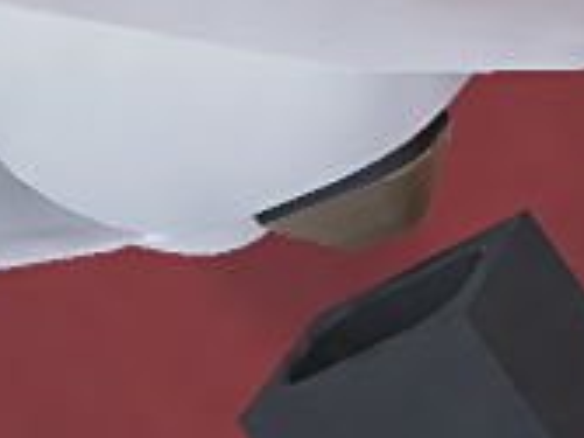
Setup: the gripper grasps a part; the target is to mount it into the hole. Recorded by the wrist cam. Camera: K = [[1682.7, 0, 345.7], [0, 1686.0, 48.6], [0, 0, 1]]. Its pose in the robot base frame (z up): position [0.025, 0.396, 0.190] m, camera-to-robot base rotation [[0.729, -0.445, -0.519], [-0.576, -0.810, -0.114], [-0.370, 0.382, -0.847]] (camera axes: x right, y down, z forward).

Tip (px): (387,229)
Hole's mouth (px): (382,314)
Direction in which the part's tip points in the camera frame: [0.50, 0.85, 0.16]
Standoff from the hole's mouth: 3.0 mm
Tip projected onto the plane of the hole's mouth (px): (410,261)
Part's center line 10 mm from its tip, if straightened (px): (308,118)
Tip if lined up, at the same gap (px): (357,280)
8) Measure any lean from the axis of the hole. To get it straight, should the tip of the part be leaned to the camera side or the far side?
Lean it 3° to the camera side.
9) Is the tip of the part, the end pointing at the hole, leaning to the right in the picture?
No
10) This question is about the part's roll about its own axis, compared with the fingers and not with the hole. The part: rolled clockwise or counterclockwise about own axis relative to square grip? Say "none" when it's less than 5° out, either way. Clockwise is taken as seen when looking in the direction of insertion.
none
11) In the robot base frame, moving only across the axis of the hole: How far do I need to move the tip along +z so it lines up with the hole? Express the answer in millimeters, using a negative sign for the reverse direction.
8.3
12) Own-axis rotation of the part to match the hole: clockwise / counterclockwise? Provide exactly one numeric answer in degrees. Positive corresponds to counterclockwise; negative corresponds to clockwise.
2
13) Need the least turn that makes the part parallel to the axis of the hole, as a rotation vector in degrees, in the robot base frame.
[0, 0, 6]
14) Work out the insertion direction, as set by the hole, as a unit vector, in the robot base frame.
[0.00, -1.00, 0.00]
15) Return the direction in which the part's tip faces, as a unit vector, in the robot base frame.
[-0.10, -0.99, 0.00]
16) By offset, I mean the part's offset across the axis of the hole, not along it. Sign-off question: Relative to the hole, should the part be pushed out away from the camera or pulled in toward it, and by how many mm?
In toward the camera, 7.4 mm
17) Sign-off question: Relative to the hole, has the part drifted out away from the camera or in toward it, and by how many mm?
Out away from the camera, 7.4 mm
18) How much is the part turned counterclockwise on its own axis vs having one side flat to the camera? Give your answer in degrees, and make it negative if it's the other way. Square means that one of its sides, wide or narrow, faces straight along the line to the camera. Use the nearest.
-35
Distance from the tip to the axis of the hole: 8.3 mm
